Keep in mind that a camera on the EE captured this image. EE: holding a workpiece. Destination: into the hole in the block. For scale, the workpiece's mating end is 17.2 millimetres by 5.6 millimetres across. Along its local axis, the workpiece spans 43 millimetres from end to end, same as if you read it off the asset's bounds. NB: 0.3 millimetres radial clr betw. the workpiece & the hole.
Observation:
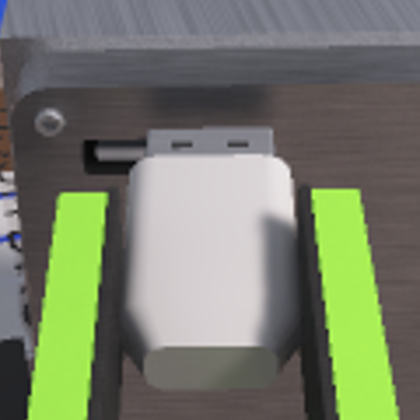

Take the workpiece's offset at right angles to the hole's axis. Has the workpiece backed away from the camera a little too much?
No
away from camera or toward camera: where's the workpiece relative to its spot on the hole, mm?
toward camera, 6.0 mm
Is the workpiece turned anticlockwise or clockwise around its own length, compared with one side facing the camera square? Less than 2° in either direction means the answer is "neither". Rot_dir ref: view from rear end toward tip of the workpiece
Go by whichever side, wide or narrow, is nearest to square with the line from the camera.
neither
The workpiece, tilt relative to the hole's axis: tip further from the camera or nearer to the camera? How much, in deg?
0.4° nearer
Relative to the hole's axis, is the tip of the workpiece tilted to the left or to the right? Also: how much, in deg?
0.5° right
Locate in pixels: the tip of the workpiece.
[210, 144]
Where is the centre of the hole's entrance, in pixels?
[144, 156]
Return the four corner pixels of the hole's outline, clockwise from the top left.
[81, 140], [206, 138], [207, 173], [84, 175]
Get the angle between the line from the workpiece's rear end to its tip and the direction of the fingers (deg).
0.6
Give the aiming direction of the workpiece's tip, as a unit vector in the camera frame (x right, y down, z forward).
[-0.01, -0.54, 0.84]
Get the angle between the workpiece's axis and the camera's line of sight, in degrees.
35.2
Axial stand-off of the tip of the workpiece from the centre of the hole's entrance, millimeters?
5.3 mm
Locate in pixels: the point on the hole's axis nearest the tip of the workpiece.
[143, 178]
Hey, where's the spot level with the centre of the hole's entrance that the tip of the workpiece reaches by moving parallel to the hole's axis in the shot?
[209, 122]
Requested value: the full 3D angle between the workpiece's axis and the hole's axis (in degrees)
0.6
